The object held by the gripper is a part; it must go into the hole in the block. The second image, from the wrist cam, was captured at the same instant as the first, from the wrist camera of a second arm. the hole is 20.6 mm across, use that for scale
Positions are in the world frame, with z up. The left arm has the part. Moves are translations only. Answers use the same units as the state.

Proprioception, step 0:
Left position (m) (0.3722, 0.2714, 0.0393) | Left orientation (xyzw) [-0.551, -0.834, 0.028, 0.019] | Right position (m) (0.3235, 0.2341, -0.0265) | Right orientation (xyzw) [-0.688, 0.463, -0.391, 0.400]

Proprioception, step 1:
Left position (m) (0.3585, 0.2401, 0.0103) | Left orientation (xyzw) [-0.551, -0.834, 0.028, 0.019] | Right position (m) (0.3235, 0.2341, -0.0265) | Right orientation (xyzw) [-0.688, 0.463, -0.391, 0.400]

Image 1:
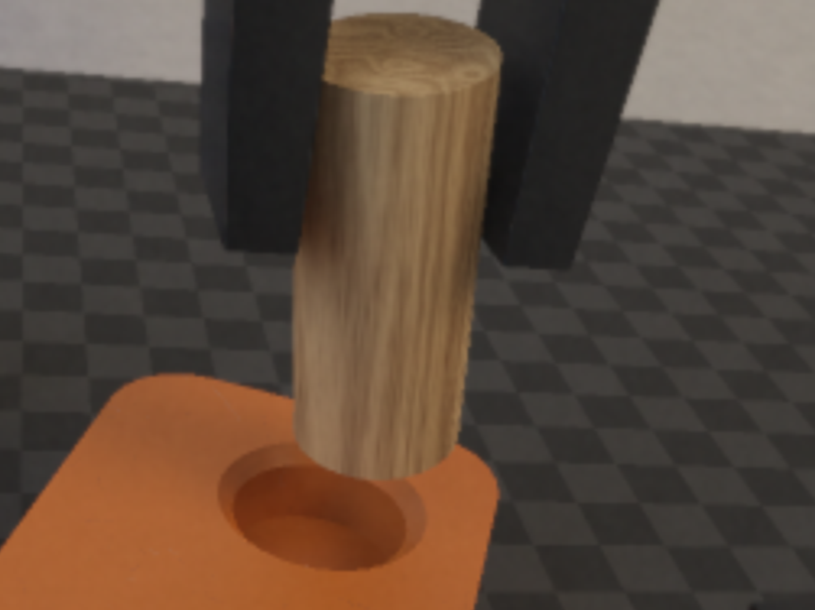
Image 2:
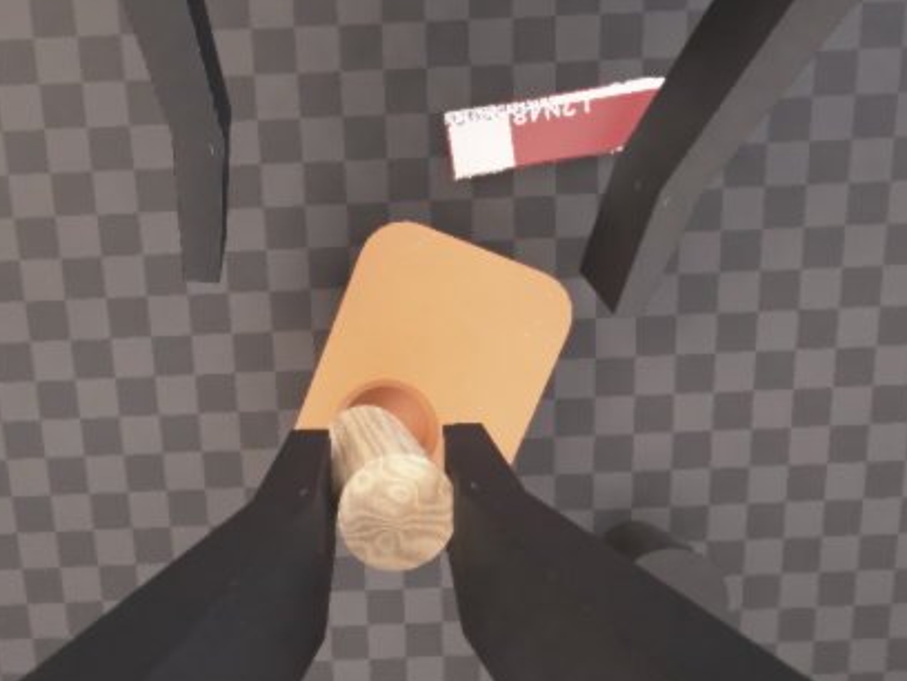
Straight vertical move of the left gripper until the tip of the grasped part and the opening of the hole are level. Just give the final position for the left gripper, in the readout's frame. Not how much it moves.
(0.3585, 0.2401, -0.0003)

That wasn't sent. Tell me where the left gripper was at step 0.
(0.3722, 0.2714, 0.0393)

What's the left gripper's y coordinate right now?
0.2401 m
